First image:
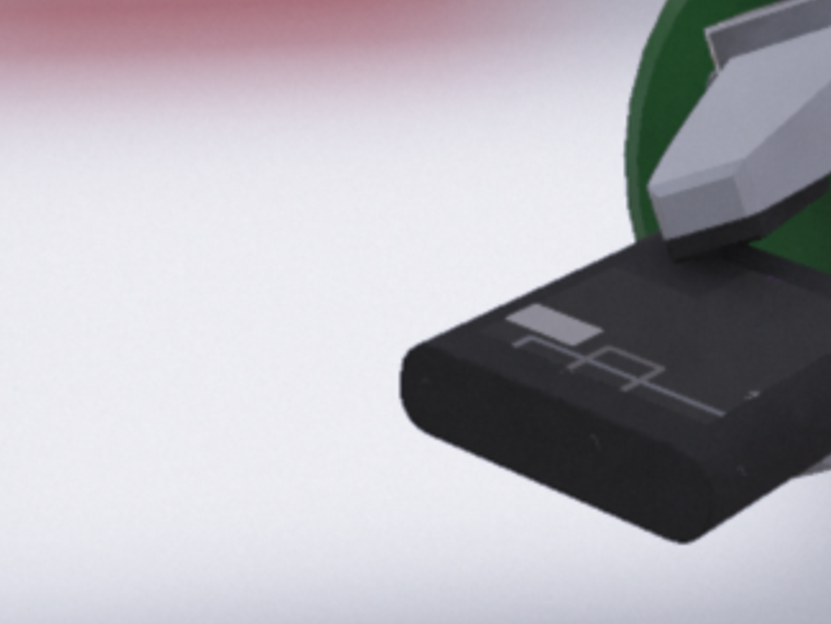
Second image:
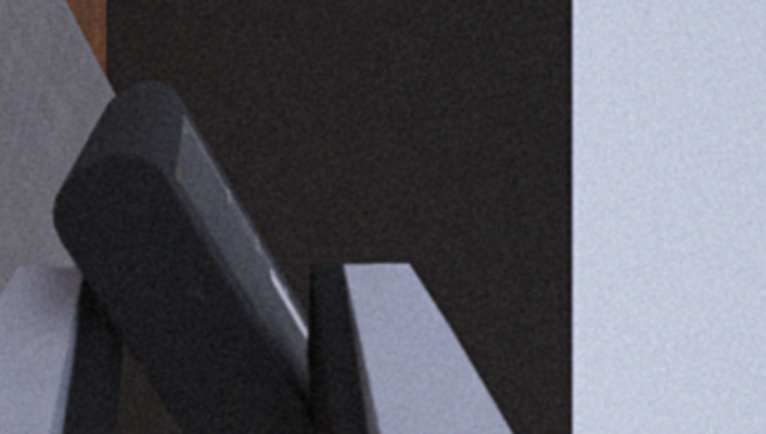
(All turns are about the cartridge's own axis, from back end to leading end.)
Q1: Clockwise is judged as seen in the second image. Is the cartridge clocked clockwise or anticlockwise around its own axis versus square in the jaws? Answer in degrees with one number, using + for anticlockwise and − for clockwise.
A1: 30
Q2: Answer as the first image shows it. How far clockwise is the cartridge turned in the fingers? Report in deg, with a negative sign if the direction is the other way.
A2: 30
